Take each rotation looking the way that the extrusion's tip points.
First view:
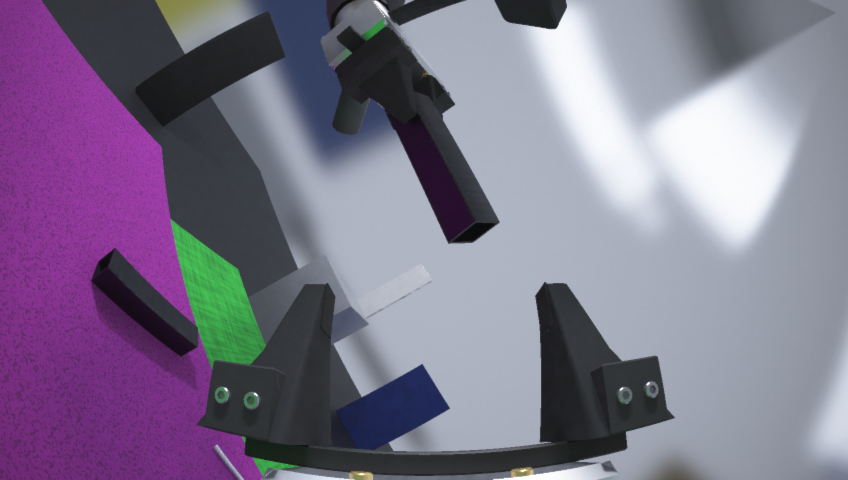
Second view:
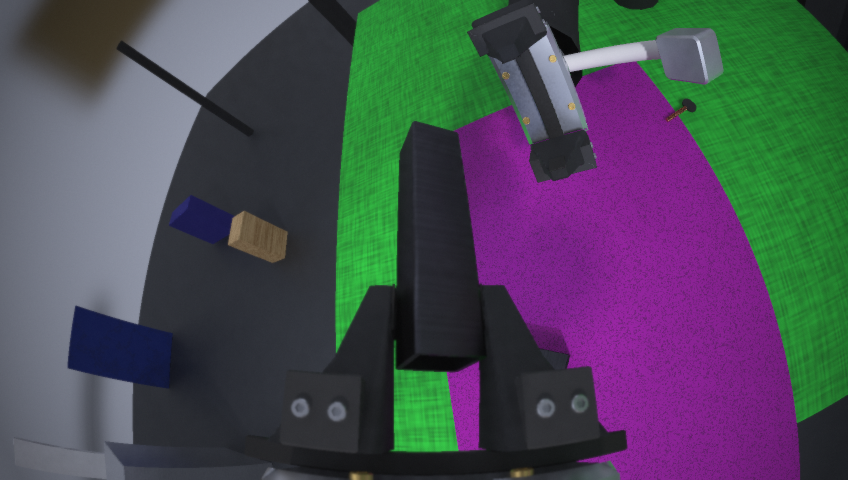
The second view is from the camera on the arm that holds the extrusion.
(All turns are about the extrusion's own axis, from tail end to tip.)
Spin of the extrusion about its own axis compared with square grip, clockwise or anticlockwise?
Clockwise
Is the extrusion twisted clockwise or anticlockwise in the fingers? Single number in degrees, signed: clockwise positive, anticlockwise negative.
19
